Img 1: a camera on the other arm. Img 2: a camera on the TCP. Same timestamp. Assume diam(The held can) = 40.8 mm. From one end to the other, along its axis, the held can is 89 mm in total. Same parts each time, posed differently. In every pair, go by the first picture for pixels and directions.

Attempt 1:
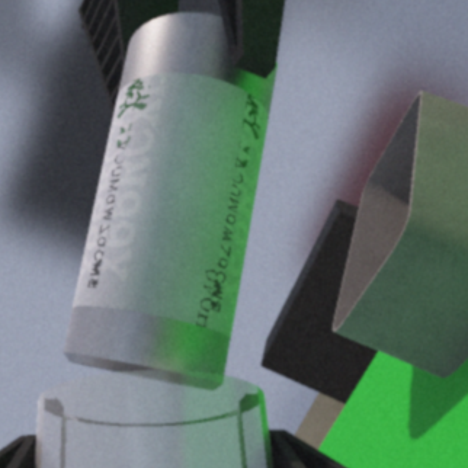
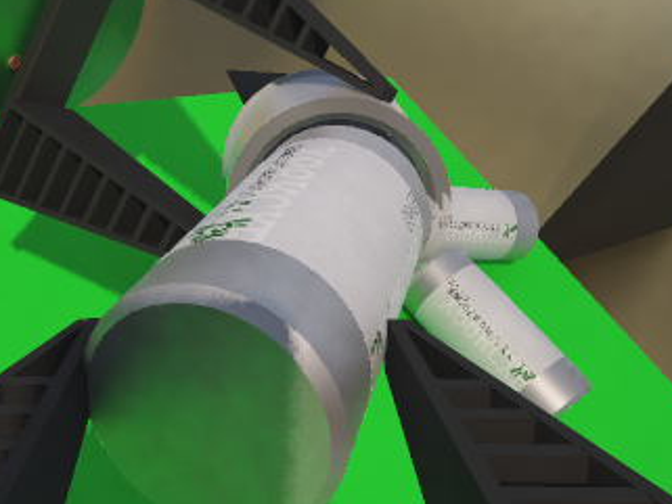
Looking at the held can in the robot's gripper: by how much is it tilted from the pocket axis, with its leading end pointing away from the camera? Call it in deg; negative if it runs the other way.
+16

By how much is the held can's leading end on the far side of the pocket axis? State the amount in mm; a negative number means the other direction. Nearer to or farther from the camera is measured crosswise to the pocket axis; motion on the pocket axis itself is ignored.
-1.0

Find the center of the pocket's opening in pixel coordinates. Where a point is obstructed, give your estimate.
[150, 403]

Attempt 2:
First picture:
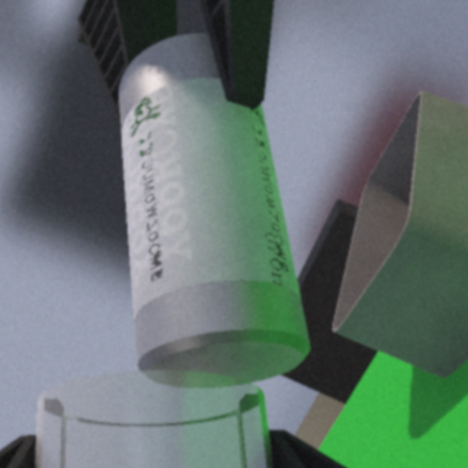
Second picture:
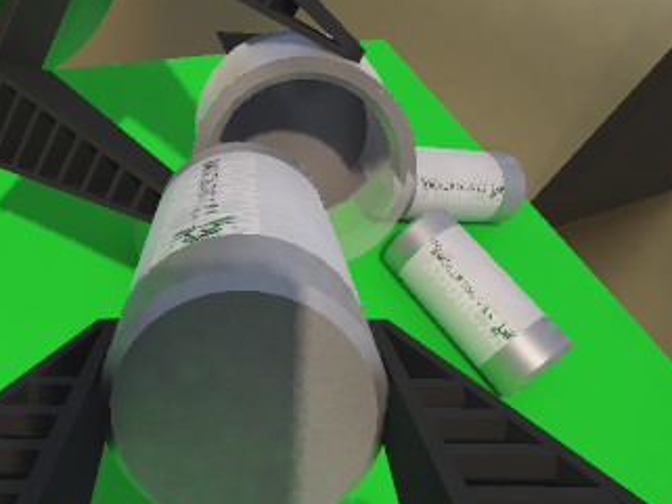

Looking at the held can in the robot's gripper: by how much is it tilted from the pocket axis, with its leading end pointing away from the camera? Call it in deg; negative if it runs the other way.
+1

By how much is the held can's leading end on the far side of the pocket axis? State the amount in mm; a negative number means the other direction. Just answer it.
-7.2

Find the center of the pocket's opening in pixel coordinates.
[150, 403]

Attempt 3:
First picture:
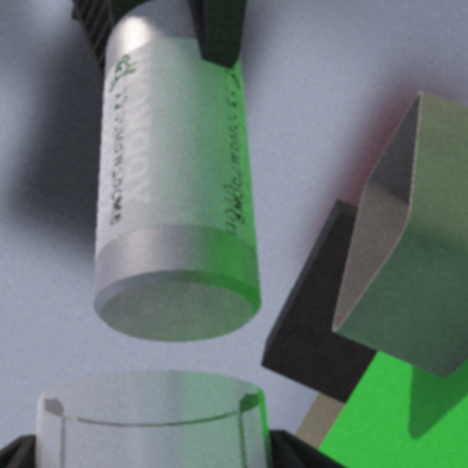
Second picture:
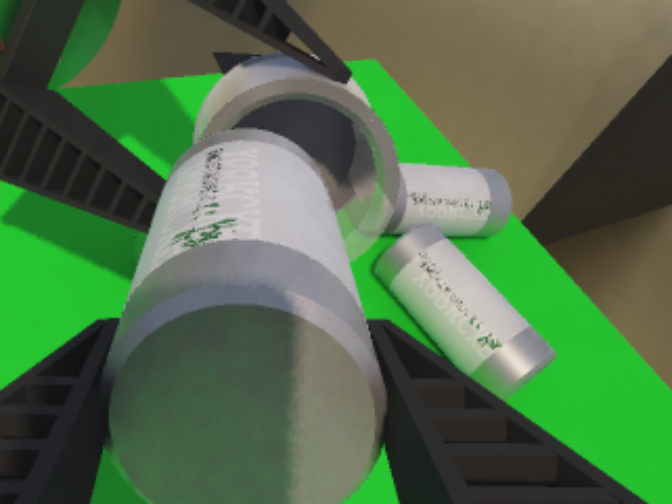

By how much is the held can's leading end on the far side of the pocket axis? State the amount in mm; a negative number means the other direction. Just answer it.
-11.1

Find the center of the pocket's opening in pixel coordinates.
[150, 403]

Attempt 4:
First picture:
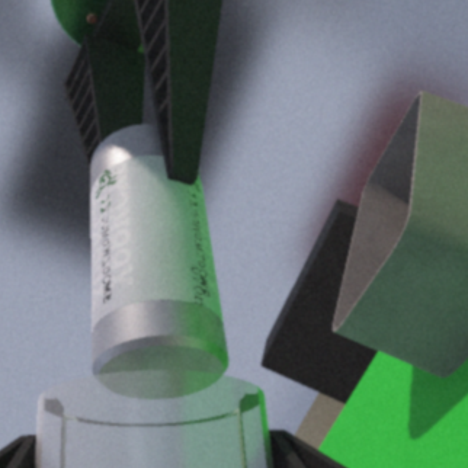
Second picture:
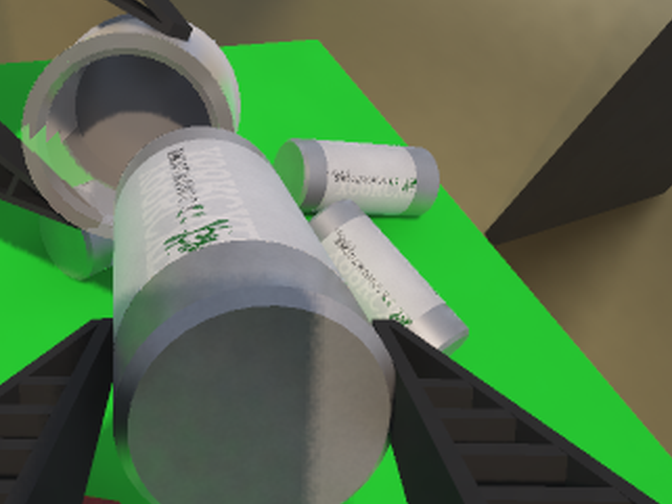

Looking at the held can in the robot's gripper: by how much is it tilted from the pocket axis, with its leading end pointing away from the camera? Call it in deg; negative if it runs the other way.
-8

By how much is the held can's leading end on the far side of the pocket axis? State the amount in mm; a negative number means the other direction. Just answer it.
+22.5

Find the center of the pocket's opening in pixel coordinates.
[150, 403]

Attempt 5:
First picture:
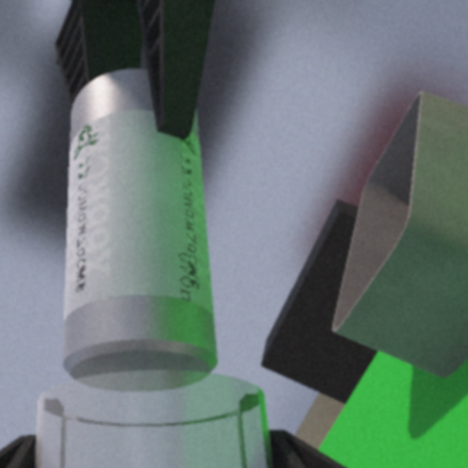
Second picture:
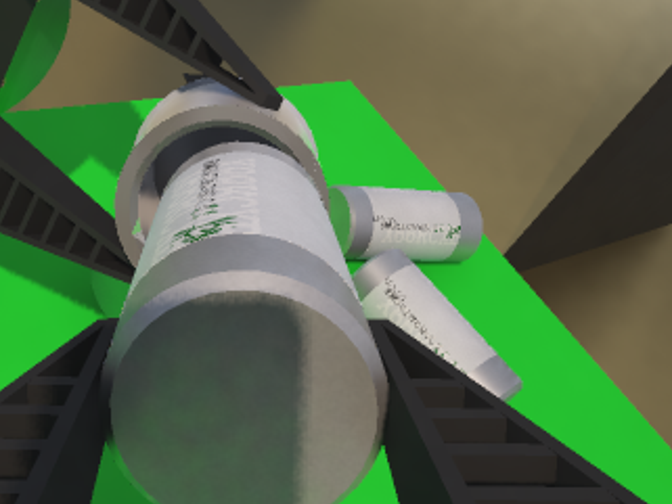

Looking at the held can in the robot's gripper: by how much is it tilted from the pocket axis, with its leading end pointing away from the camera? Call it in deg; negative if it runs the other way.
0

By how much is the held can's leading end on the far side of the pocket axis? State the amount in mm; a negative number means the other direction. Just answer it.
+4.3

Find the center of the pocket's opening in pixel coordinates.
[150, 403]
